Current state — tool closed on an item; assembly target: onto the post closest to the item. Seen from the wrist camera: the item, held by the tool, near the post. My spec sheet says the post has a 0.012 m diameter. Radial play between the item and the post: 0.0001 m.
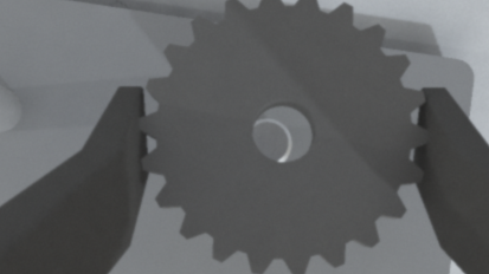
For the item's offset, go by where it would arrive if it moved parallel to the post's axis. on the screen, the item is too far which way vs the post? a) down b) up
a
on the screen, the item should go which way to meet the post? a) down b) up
b
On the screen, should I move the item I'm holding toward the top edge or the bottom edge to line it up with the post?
top
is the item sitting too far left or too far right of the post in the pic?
too far right
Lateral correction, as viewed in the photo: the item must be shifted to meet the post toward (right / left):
Left
